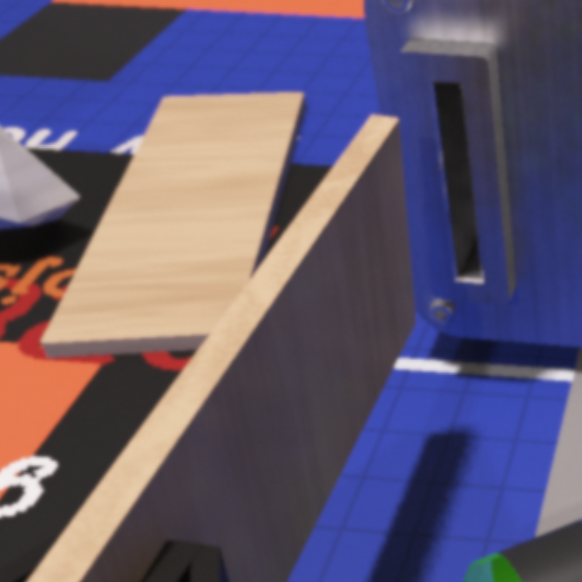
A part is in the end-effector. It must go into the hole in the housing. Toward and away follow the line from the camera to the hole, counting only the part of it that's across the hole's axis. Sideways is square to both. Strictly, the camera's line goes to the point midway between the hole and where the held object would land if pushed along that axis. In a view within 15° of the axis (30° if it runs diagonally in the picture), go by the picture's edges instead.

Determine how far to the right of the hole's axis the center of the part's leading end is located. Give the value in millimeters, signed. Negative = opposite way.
-5.3
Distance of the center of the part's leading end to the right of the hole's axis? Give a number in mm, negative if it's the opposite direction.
-5.3
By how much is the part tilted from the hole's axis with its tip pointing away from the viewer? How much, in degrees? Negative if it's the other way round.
+1
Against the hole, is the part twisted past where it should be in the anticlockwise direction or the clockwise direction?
clockwise
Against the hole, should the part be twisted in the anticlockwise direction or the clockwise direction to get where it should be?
anticlockwise
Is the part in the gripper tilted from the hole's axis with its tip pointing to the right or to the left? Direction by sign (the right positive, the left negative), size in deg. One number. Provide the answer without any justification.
+1
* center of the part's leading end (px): (395, 225)
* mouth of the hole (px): (458, 188)
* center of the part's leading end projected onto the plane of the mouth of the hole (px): (425, 172)
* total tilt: 1°
